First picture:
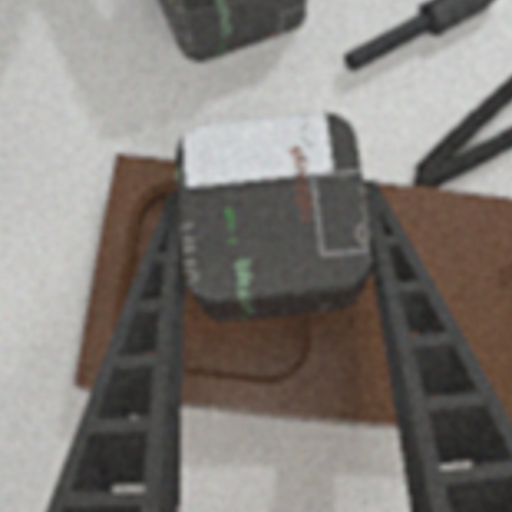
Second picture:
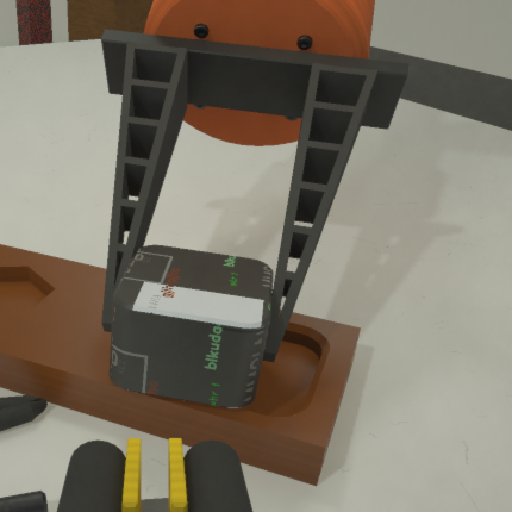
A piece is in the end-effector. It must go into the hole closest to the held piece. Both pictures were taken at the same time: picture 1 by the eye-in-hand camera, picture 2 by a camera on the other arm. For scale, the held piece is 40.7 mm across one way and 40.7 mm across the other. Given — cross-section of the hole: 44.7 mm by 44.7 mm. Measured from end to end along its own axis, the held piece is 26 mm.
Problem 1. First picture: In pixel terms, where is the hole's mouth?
[218, 278]

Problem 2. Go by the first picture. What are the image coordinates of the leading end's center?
[274, 235]

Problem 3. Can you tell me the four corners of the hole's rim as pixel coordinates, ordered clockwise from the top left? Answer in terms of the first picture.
[144, 183], [317, 203], [299, 379], [114, 356]

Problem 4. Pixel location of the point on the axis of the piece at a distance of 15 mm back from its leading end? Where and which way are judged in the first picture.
[273, 218]

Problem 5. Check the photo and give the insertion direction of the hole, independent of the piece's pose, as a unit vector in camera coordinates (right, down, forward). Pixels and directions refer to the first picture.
[-0.01, 0.35, 0.94]

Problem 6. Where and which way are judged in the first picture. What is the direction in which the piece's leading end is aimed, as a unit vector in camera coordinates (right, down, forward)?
[0.03, 0.30, 0.95]

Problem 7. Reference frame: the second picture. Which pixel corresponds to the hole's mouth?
[240, 354]

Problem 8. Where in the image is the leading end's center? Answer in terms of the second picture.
[188, 360]

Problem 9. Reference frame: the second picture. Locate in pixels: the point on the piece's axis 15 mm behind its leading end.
[193, 316]

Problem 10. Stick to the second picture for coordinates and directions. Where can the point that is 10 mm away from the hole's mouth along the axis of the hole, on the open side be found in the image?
[243, 326]

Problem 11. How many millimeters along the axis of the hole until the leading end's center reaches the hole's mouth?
2 mm

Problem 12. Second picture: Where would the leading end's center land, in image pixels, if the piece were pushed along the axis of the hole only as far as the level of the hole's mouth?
[187, 364]

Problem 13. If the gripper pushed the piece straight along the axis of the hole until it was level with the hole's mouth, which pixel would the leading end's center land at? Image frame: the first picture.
[274, 237]

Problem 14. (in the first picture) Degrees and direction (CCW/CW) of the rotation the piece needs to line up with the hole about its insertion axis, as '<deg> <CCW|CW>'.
12 CW

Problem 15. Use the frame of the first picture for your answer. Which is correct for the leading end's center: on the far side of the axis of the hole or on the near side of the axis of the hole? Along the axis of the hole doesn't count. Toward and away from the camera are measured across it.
Far side

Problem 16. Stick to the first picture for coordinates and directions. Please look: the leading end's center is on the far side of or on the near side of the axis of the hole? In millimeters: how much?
9 mm to the far side

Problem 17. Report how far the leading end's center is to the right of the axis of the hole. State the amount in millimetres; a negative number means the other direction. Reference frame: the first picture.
15

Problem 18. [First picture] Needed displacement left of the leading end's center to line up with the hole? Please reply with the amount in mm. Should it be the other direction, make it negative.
15

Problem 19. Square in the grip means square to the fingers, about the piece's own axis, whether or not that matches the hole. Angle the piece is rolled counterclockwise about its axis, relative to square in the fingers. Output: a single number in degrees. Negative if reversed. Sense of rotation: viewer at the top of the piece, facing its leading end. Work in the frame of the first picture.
2

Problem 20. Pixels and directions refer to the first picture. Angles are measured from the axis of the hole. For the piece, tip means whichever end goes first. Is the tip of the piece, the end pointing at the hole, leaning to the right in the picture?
Yes

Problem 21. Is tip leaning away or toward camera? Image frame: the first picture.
away

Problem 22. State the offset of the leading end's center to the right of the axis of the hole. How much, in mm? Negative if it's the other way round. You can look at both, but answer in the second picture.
-15

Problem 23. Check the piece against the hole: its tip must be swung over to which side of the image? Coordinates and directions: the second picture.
Right

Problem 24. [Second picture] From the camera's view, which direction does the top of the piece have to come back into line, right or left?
Left

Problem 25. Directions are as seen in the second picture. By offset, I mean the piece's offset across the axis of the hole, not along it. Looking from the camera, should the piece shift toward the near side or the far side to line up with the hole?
Far side

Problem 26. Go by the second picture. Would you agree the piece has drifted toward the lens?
Yes
